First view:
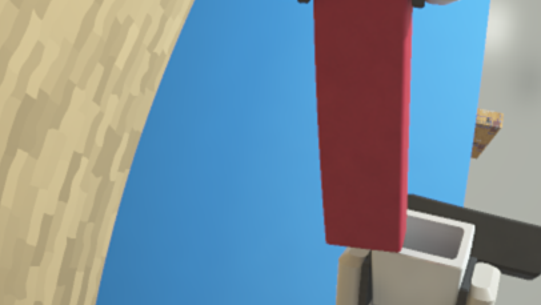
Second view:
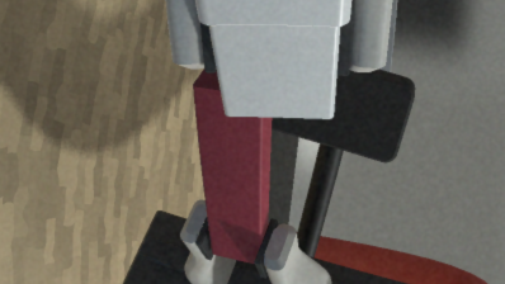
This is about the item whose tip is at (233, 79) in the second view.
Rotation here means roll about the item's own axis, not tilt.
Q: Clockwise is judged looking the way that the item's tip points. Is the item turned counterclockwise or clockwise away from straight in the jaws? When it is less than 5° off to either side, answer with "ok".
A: Clockwise

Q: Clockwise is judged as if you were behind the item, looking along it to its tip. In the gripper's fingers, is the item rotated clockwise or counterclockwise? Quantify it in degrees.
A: Clockwise, 7°

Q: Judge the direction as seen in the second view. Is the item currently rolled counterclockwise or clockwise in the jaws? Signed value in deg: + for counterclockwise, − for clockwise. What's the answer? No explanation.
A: 7

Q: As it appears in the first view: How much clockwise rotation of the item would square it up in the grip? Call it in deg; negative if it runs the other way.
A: -7
